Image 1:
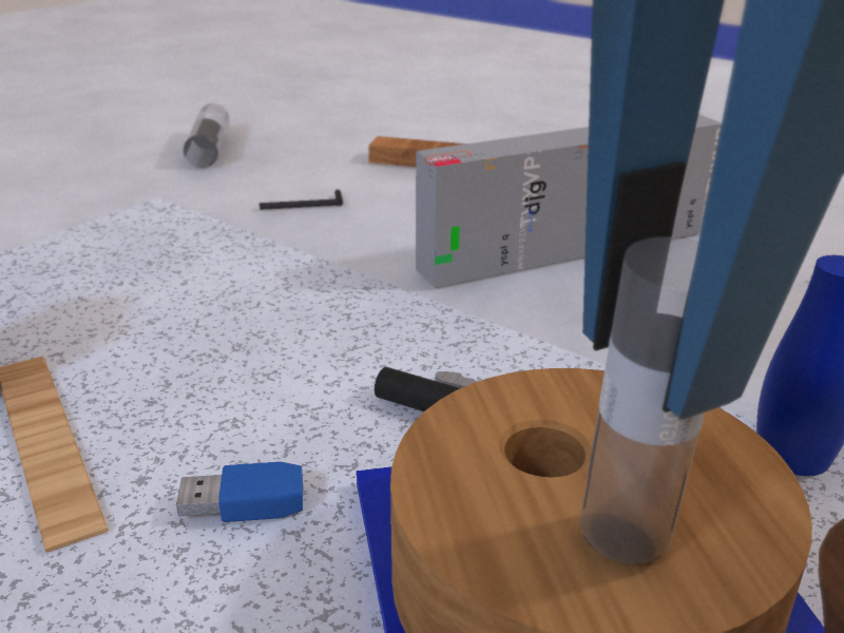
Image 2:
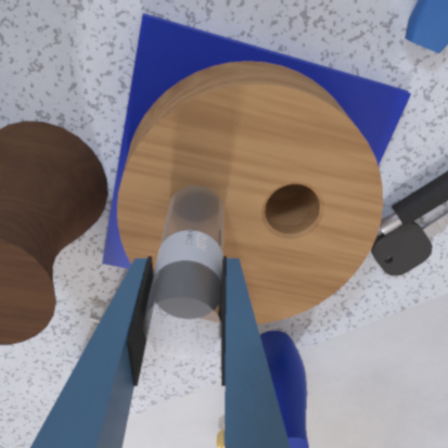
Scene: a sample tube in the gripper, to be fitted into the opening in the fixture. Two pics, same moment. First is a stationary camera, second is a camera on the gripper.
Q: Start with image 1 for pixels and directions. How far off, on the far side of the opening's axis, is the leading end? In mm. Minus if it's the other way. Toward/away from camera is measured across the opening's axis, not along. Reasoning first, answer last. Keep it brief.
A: Image 1: leading end at (624,531), opening at (545,447)
Image 2: leading end at (196,210), opening at (293,211)
Let g be the gap along the axis, d the offset away from image 1's camera, and s the offset to the right in image 1
s ≈ 20.1 mm
In image 1 it looks -15.9 mm out along the axis: 0.79 g + 0.61 d - 0.04 s = -15.9
In image 2 it looks -31.4 mm across the axis (right is positive): 0.49 d - 0.87 s = -31.4
Solving: g = 2.8 mm, d = -28.4 mm
So: -28.4
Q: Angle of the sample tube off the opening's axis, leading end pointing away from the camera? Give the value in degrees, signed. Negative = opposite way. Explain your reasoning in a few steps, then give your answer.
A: If it were straight, the sample tube would be seen about 48° from end-on
It's seen about 45° from end-on
Its back end leans 48 - 45 = 3° toward the camera, so its leading end points away from the camera
So: 3
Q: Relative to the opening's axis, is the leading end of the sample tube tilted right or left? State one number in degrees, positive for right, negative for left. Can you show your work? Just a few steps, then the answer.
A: Leading end at (624,531)
50 mm back along its center line: (665,339)
If it were straight, that would be at (656,330)
The difference has a component of 8.8 px right
At about 5.6 px/mm, that's 8.8 / 5.6 = 1.6 mm
Its back end leans asin(1.6 / 50) = 2° that way, so its leading end points left
So: -2
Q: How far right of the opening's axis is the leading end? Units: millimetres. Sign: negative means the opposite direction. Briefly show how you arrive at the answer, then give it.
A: Leading end at (624,531), opening at (545,447)
Gap along the axis ≈ 2.5 mm
Pushed straight in, it lands at (623,540)
Its miss has a component of 88.6 px right
Scale that way ≈ 4.4 px/mm
Offset = 88.6 / 4.4 = 20.1 mm
So: 20.1
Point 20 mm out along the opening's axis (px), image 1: (551,380)
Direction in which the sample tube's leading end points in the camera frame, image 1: [-0.02, 0.84, 0.54]
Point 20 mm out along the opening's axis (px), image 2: (302,239)
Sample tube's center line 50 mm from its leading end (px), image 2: (186,291)
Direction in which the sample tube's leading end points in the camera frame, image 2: [0.00, -0.57, 0.82]
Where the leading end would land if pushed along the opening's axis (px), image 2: (196,207)
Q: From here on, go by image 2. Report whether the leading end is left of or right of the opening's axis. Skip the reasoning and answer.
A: Left
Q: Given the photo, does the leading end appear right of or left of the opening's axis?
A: Left
